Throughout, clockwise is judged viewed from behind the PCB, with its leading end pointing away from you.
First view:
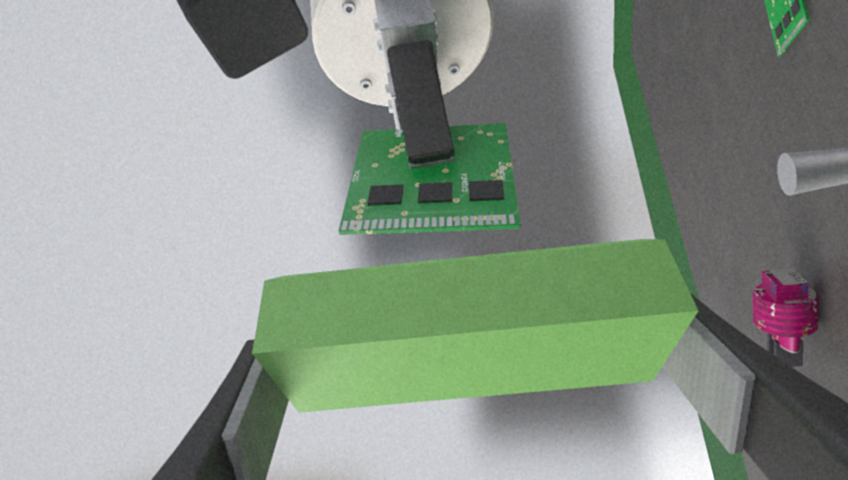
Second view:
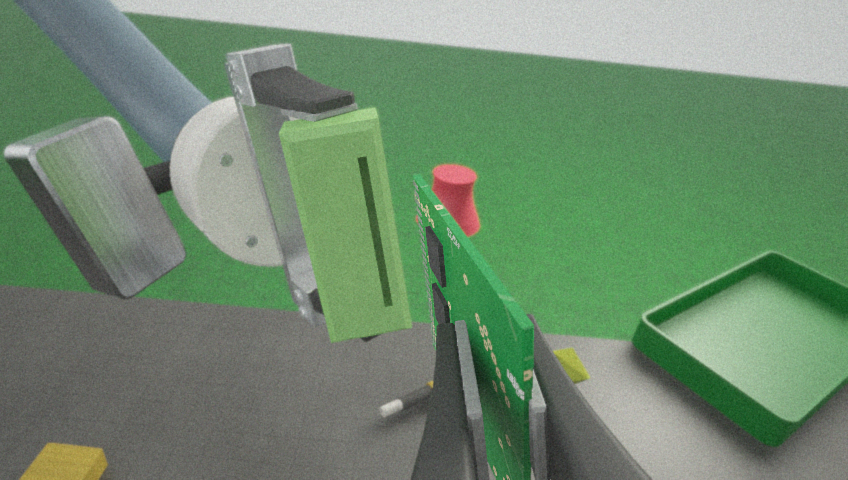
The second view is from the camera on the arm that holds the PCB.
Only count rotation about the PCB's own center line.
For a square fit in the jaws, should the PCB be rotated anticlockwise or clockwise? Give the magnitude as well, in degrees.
1° anticlockwise
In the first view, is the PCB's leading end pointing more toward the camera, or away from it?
Toward
